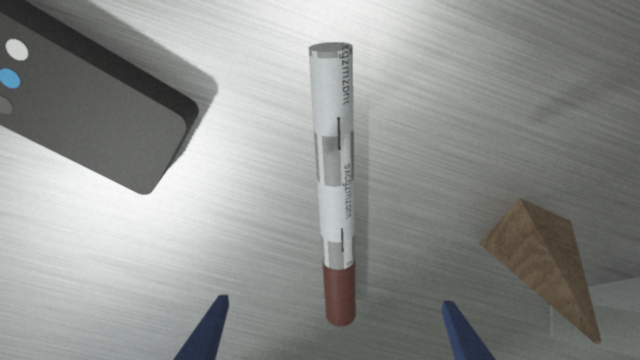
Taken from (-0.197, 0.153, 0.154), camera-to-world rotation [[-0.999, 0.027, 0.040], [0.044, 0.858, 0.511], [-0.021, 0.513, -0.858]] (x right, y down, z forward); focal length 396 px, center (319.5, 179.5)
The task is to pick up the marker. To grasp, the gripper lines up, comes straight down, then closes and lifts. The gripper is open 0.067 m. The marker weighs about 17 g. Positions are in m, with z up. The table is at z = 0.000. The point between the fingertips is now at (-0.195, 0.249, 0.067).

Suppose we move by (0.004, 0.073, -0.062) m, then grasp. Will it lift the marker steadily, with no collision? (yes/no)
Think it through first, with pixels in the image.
Open fingertips: (268, 305) and (391, 308)
Their height above the table: 0.005 m
Way in: clear.
The fingers overlap it by 0.011 m from their tips.
Width at the pads: 0.015 m
Once gripped, the pads press on it head-on.
Weight: about 17 g
Center of mass: (336, 207), 0.069 m horizontally from the middle of where it's gripped
The pads can hold that.
Answer: yes

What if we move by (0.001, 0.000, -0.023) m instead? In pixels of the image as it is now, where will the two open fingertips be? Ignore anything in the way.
(241, 250) and (425, 255)

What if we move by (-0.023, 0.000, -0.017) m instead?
(303, 260) and (496, 265)

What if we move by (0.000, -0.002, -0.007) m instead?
(232, 279) and (437, 284)

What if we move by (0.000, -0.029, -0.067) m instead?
(252, 129) and (411, 133)

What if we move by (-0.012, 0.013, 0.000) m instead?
(269, 326) and (473, 332)
